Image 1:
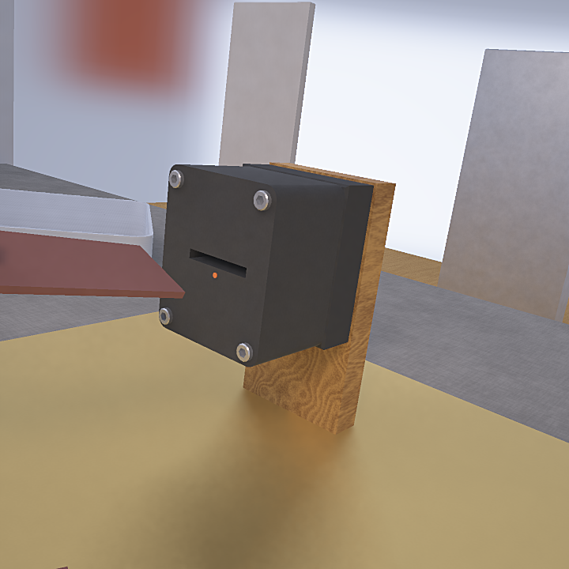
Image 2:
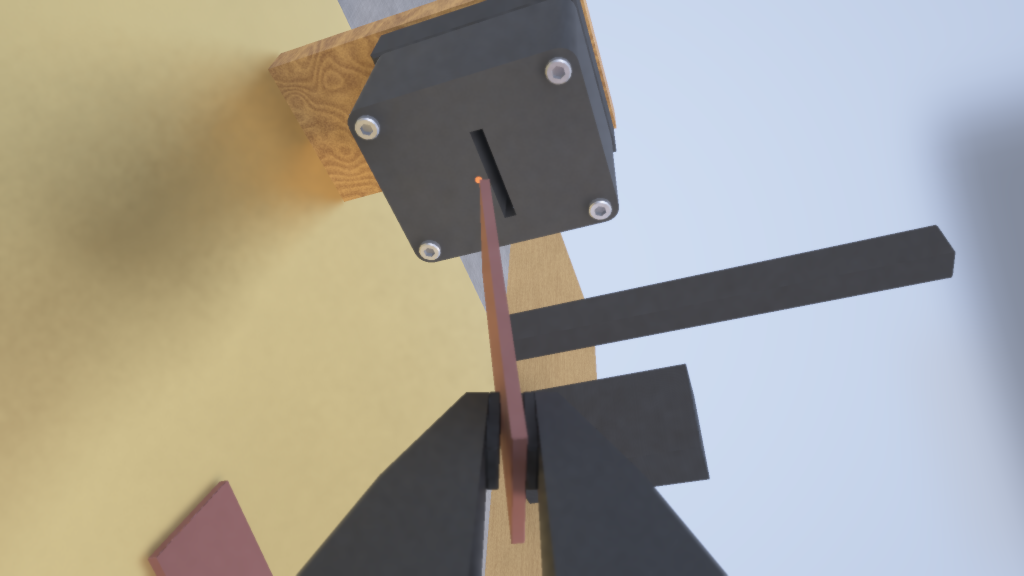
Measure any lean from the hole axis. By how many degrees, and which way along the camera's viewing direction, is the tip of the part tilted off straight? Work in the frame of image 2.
4° away from the camera

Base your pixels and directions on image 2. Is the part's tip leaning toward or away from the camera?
It's leaning away from the camera.

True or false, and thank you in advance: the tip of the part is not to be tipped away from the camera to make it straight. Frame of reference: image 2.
True

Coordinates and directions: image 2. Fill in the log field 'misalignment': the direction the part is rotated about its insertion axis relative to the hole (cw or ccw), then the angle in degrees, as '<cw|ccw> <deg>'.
cw 19

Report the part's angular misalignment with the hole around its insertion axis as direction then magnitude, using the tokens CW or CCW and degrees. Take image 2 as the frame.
CW 19

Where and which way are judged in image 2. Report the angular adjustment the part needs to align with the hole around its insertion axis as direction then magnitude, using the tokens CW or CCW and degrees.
CCW 19

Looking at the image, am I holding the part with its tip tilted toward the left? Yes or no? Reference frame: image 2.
Yes

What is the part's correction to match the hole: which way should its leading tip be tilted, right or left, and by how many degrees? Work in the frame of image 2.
Right, 8 degrees

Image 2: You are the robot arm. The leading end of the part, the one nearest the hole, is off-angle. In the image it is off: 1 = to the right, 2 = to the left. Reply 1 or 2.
2
